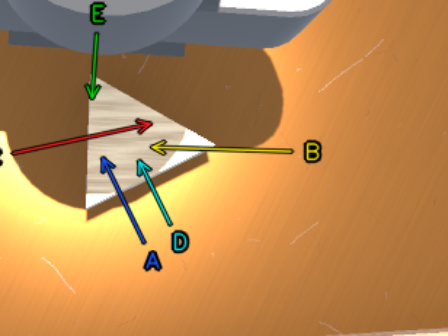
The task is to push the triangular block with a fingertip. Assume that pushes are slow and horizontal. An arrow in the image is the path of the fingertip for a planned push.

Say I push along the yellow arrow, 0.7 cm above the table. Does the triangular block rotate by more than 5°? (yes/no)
no
